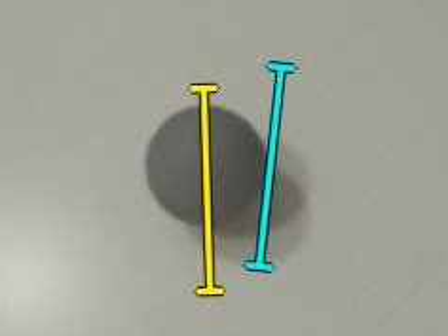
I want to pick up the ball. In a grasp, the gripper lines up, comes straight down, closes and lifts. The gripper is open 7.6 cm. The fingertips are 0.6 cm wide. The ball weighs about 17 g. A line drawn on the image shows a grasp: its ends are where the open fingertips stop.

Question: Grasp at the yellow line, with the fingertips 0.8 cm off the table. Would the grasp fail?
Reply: No
